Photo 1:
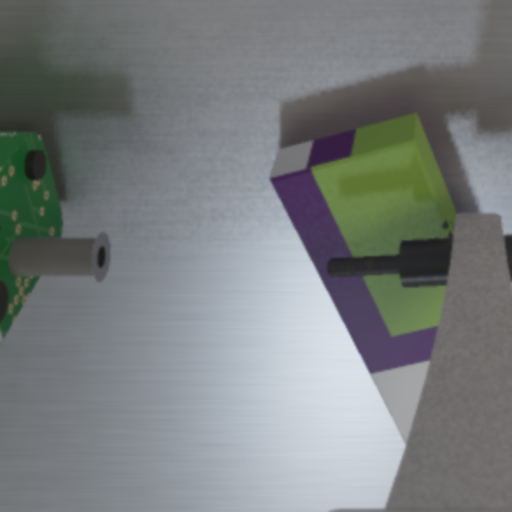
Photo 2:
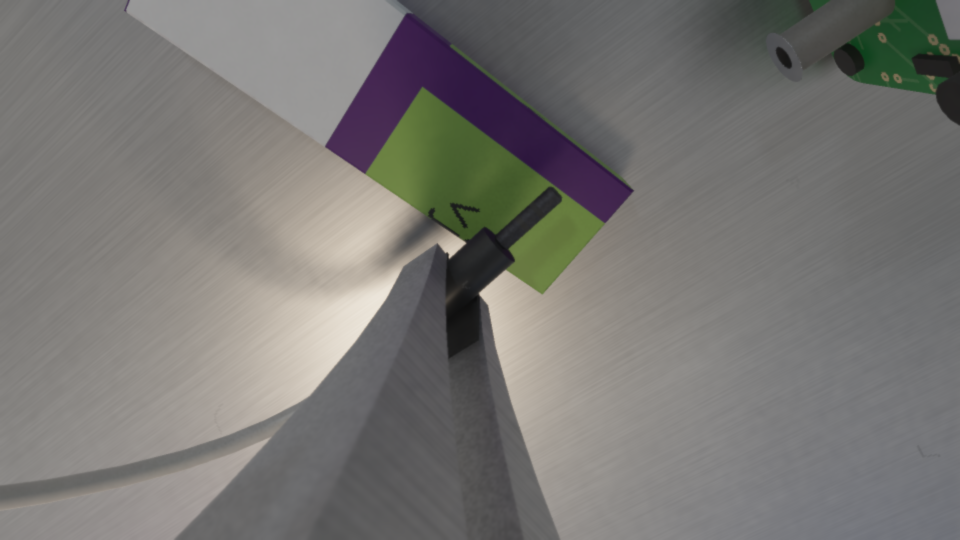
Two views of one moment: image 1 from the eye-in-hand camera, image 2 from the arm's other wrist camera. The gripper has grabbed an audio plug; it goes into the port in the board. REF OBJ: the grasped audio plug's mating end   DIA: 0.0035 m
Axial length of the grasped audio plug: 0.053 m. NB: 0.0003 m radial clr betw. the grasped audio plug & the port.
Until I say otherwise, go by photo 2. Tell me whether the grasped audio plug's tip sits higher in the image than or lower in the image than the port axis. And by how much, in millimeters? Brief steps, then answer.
Tip at (557, 191), port at (784, 57)
Gap along the axis ≈ 41.1 mm
Pushed straight in, it lands at (778, 44)
Its miss has a component of 14.3 px toward the top of the picture
Scale that way ≈ 6.32 px/mm
Offset = 14.3 / 6.32 = 2.3 mm
Answer: higher, 2.3 mm
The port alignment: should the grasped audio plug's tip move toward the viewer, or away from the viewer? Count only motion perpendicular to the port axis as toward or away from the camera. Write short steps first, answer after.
Photo 2: tip at (557, 191), port at (784, 57)
Photo 1: tip at (328, 268), port at (101, 257)
Let g be the gap along the axis, d the offset away from photo 2's camera, and s the offset downward in photo 2
s ≈ -2.3 mm
In photo 2 it looks 38.3 mm out along the axis: 0.94 g + 0.35 d = 38.3
In photo 1 it looks 1.8 mm across the axis (down is positive): -0.86 d - 0.51 s = 1.8
Solving: g = 41.0 mm, d = -0.7 mm
Answer: away
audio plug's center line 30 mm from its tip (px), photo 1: (490, 259)
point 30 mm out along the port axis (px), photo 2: (619, 166)
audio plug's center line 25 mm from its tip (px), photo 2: (456, 282)
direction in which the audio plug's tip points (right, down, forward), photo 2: [0.73, -0.65, -0.23]
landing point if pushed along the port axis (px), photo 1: (103, 266)
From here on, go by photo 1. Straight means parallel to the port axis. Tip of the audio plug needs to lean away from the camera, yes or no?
No
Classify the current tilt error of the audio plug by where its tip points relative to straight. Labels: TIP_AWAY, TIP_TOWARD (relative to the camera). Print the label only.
TIP_AWAY
